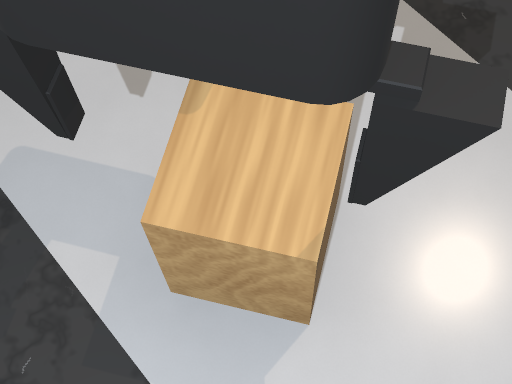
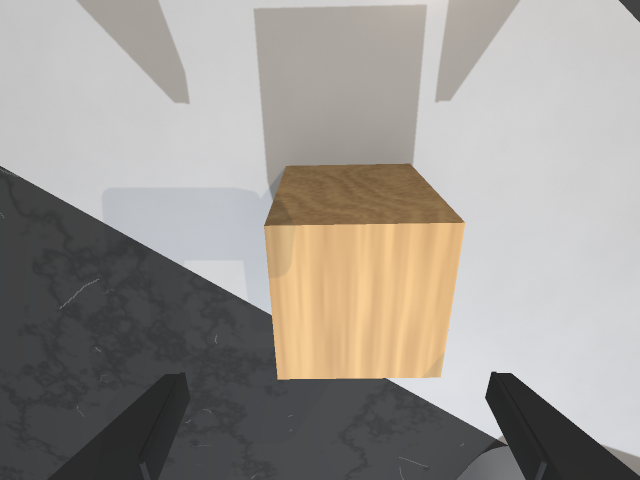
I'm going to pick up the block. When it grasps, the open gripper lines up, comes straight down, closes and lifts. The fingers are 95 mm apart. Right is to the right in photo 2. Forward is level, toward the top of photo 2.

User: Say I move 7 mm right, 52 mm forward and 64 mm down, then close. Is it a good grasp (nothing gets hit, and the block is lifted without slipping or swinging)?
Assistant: No.

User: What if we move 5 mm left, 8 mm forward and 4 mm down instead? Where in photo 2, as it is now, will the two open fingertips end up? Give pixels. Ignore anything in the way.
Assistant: (173, 356) and (472, 355)

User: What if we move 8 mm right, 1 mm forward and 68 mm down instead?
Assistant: (249, 274) and (446, 273)
